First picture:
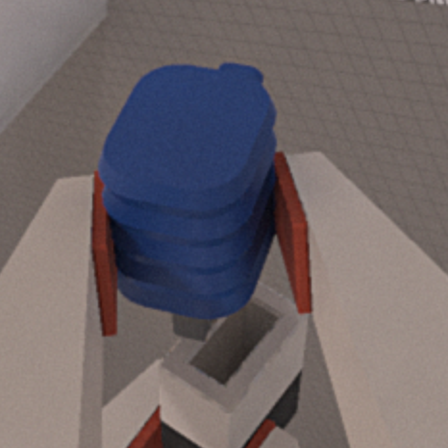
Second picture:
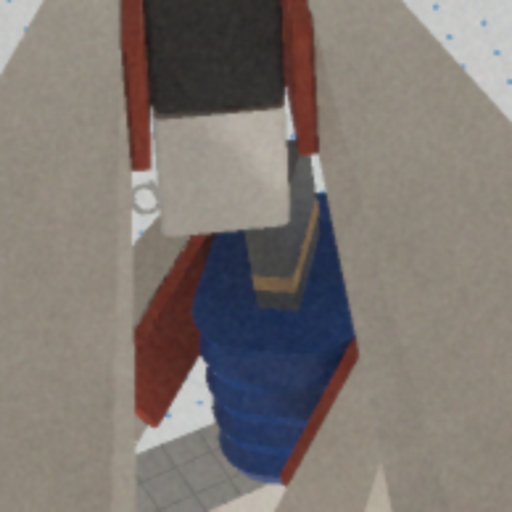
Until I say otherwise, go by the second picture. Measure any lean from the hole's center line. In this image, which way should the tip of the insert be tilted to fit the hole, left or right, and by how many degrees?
Right, 5 degrees

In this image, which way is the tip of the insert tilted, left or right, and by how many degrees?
Left, 5 degrees

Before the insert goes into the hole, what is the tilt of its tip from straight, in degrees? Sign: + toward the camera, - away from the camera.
+3°

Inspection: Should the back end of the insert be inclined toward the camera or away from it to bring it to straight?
The back end should be inclined 3° toward the camera.

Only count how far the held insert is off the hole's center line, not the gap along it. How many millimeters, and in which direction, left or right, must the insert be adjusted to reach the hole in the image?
5 mm, left
